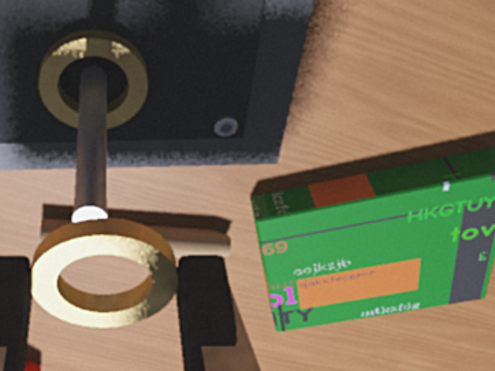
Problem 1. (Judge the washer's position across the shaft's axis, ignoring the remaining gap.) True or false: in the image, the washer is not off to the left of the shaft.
True
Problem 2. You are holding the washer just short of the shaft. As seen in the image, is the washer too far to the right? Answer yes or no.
Yes
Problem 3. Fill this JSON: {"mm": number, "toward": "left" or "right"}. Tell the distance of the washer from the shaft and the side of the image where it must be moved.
{"mm": 2.7, "toward": "left"}
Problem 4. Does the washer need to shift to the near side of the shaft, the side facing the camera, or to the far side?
near
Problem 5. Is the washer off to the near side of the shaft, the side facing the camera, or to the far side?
far
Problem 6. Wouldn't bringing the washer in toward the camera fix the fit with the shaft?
Yes
